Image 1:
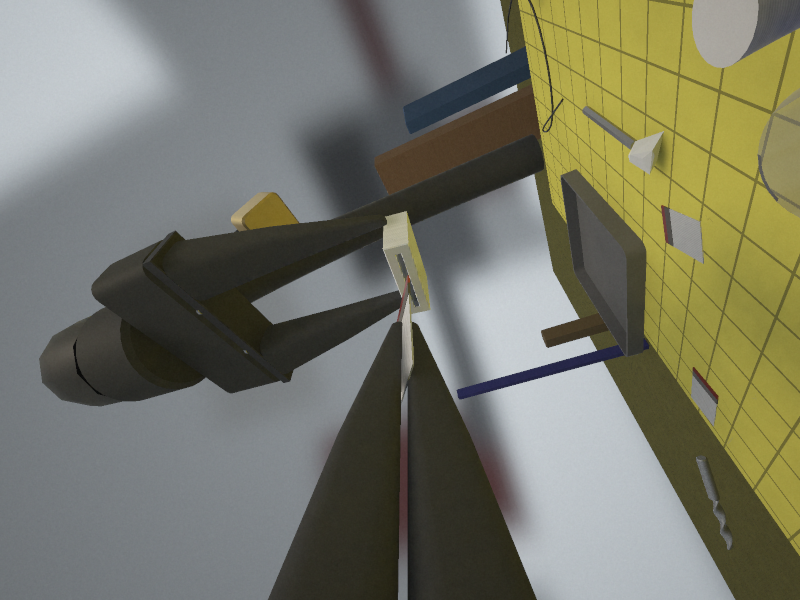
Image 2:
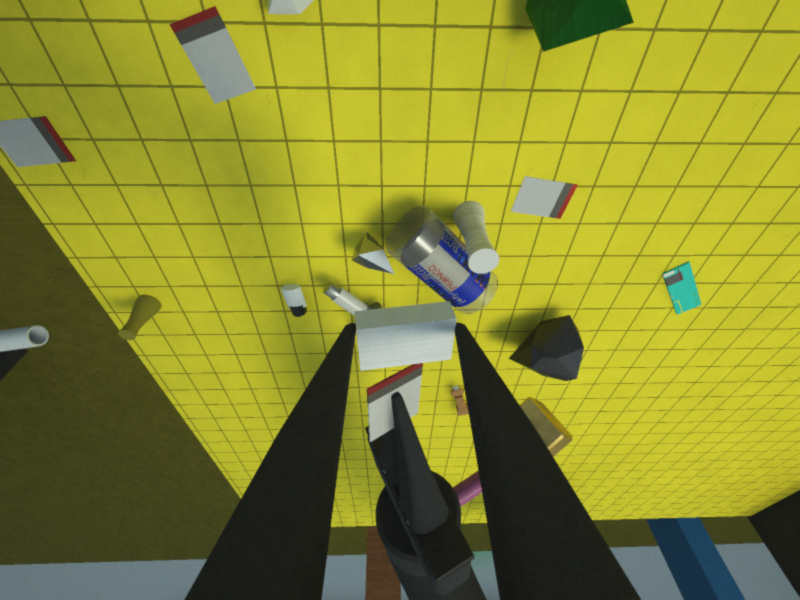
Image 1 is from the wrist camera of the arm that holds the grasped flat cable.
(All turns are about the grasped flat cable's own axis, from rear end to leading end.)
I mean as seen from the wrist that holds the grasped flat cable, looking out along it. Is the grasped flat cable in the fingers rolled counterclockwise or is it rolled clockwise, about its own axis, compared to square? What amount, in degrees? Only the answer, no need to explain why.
Clockwise, 8°
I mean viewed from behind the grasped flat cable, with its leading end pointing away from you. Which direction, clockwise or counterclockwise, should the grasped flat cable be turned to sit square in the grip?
Counterclockwise
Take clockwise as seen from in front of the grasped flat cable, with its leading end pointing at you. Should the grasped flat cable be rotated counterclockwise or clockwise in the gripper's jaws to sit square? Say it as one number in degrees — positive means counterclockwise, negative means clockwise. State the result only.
-8
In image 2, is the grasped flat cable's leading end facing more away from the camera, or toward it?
Toward
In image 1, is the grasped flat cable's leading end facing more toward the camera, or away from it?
Away
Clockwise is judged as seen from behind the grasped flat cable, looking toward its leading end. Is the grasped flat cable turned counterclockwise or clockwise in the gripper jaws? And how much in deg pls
Clockwise, 8°
